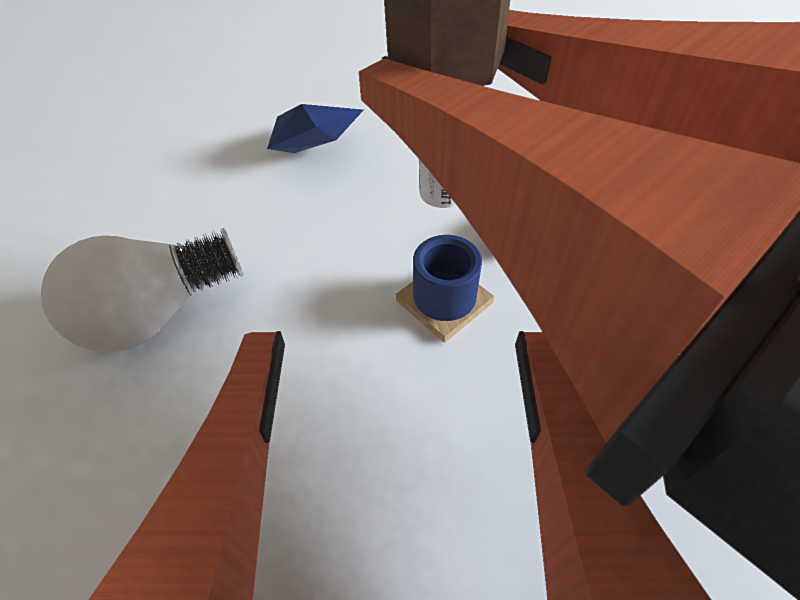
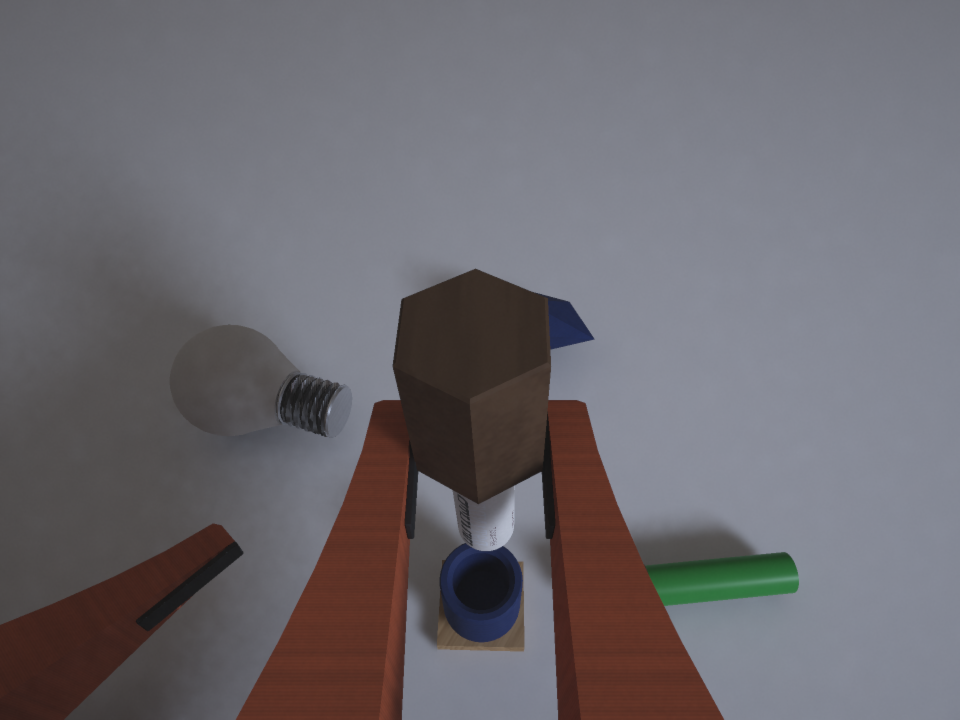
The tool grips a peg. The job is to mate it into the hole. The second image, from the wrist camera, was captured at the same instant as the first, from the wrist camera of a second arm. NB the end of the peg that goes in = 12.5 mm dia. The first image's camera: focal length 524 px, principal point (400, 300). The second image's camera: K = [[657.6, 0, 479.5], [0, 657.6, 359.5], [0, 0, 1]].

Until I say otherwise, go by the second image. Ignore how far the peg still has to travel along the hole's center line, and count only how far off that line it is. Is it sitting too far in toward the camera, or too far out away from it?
Too far out away from it
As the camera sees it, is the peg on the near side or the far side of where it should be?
the far side
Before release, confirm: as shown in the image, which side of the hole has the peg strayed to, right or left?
Right
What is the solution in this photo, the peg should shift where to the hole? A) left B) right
A
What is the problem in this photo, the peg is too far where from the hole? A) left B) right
B
